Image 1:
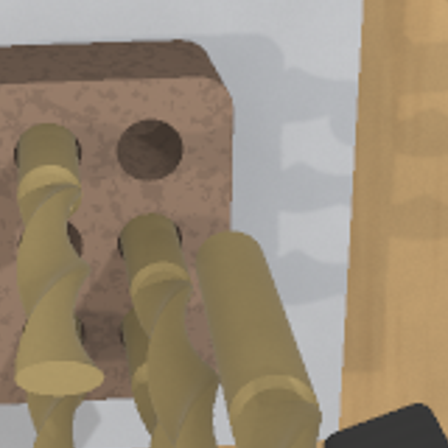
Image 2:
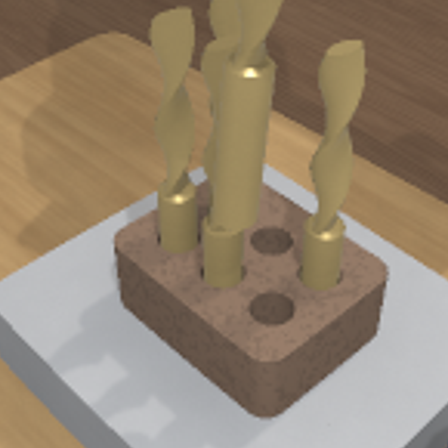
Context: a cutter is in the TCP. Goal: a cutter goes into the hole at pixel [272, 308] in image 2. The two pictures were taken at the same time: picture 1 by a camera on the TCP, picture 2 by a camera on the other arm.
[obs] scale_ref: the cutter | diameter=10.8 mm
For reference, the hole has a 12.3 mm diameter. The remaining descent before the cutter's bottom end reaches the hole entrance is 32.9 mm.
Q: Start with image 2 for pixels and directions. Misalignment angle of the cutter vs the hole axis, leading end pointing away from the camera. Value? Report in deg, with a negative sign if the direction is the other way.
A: -1

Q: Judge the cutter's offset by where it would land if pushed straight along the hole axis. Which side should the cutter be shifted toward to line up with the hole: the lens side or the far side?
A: the far side

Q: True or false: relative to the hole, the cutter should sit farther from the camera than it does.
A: True
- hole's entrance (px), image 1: [149, 150]
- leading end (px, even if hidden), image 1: [229, 259]
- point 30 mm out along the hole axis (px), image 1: [171, 222]
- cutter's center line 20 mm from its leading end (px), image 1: [247, 324]
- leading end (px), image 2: [234, 218]
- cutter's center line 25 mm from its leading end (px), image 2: [243, 129]
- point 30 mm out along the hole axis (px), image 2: [276, 222]
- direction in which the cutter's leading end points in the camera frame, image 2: [-0.16, 0.73, 0.66]
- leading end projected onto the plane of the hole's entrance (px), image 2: [234, 314]
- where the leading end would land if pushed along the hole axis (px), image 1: [196, 175]

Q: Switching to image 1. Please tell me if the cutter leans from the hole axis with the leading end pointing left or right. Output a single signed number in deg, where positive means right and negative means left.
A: +2

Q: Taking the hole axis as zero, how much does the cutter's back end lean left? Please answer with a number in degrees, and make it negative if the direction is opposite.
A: +2
